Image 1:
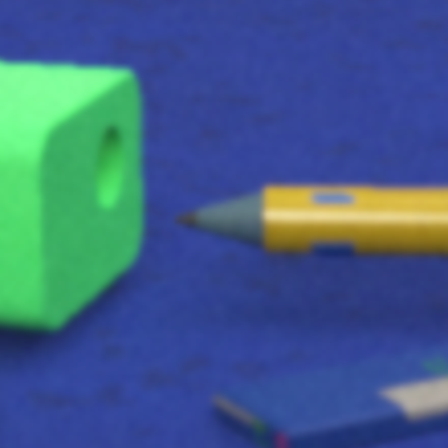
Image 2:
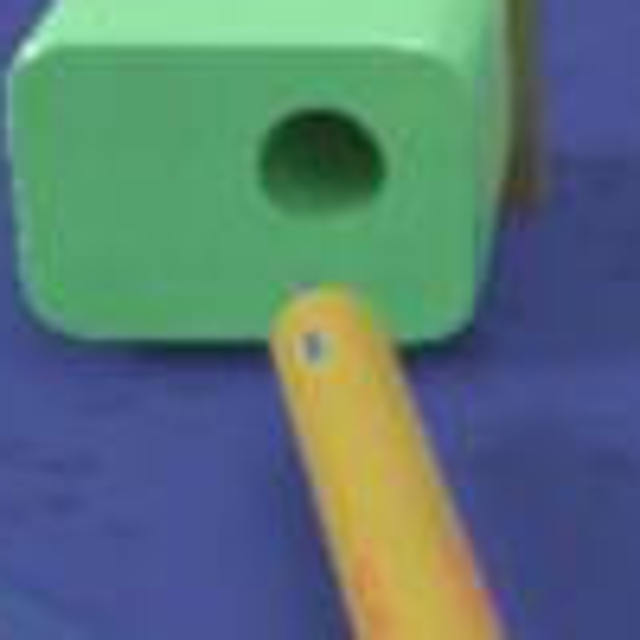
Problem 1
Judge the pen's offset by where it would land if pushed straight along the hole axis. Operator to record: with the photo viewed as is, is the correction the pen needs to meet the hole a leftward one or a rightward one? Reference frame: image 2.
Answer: Leftward
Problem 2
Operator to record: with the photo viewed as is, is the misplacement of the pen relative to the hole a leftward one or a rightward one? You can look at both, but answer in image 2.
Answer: Rightward
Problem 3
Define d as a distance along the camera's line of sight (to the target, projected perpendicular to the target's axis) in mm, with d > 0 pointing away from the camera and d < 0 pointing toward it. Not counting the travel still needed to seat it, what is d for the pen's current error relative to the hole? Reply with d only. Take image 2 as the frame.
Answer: 5.9
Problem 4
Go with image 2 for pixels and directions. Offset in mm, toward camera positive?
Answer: -5.9 mm
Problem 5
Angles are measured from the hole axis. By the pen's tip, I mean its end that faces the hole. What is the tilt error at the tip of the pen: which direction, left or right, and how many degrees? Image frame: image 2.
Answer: Left, 14°
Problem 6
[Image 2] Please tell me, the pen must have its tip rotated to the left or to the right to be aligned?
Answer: To the right.
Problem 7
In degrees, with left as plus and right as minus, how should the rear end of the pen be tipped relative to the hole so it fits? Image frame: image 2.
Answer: +14°
